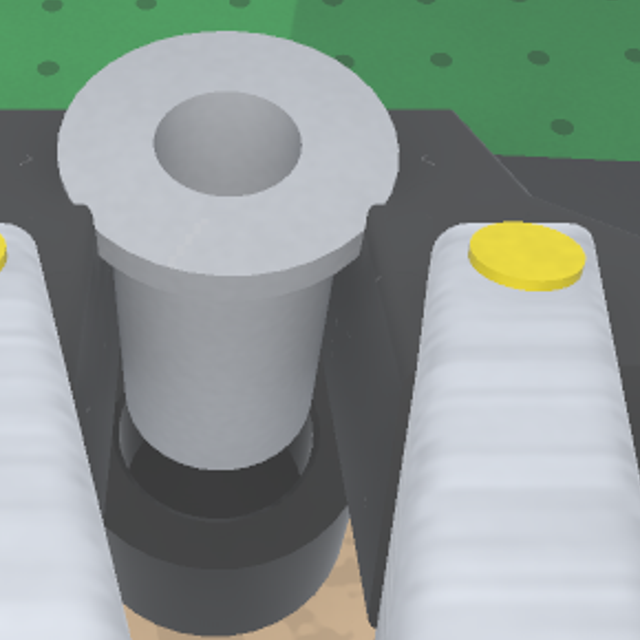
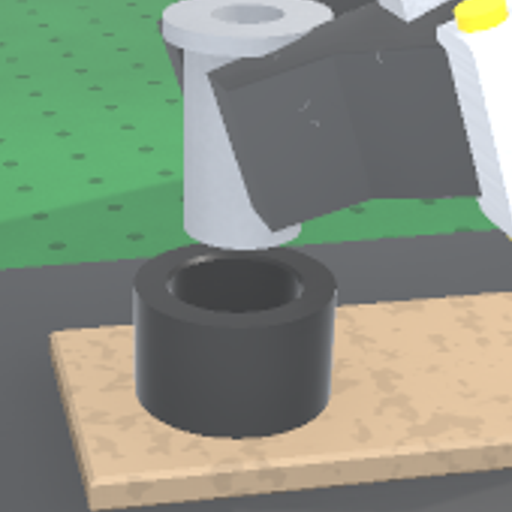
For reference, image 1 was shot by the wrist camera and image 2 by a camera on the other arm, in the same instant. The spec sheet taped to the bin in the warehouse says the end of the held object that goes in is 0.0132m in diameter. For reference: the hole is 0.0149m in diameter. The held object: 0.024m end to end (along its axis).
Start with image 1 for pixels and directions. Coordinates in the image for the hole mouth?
(215, 426)

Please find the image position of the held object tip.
(218, 386)

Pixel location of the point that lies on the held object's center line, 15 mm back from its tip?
(223, 252)

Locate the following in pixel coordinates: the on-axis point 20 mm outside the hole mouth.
(222, 262)

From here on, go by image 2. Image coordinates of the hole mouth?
(234, 281)

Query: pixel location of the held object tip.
(242, 225)

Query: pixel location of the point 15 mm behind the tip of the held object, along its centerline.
(245, 97)

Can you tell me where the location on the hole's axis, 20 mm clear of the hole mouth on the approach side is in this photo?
(239, 114)

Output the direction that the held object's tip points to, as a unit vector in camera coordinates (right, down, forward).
[0.02, 0.89, 0.45]

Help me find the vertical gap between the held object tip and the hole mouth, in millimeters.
6.8 mm

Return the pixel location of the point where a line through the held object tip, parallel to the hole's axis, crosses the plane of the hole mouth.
(241, 280)

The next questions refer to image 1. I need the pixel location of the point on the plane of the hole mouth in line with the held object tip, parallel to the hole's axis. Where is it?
(216, 434)

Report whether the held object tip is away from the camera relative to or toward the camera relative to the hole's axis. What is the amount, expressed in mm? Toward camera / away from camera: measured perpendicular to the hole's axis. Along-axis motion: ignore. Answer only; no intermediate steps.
Toward, 0.7 mm

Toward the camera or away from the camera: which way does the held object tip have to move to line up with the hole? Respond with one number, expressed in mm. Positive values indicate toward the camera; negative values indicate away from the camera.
-0.7

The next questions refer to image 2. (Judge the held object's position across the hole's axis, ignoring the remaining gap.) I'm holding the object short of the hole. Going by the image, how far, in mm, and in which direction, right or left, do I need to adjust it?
0.7 mm, left

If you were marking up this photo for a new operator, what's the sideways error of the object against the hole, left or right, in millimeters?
Right, 0.7 mm
